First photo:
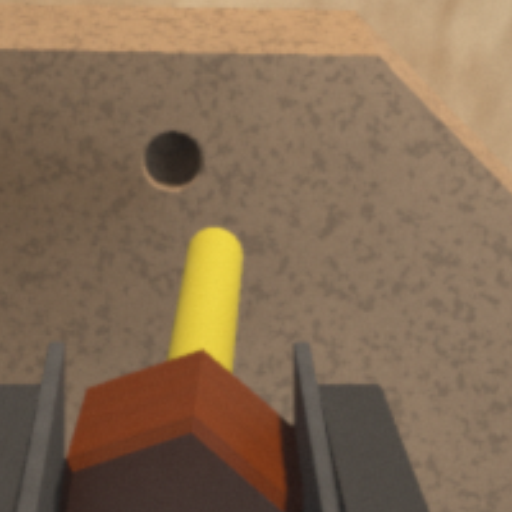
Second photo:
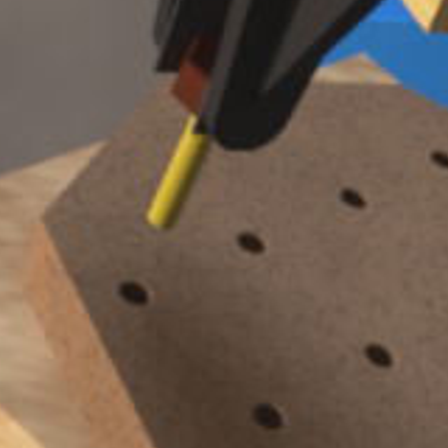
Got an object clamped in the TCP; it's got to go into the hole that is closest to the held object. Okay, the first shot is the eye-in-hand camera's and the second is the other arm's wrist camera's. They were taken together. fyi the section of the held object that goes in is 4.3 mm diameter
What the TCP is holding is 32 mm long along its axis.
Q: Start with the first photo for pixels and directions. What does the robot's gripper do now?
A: Tilt the object's back end 6 deg right, pivoting on its tip. Shift the object 3.2 mm left and 2.3 mm toward the camera. Then guide it straight in.
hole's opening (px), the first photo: (172, 160)
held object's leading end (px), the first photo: (214, 255)
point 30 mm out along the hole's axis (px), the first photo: (170, 364)
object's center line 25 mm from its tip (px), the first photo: (184, 473)
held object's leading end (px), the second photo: (162, 218)
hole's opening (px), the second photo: (135, 293)
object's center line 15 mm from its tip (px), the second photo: (194, 148)
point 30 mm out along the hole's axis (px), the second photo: (192, 140)
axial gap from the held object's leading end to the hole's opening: 12.2 mm
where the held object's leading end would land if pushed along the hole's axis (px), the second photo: (140, 277)
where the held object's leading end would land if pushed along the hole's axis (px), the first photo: (210, 186)

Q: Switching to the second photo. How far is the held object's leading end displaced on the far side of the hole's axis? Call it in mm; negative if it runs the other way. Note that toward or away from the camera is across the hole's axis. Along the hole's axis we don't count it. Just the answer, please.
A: 4.0

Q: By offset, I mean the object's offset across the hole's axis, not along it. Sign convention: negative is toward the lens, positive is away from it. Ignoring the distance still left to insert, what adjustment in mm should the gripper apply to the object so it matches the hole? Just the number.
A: -4.0
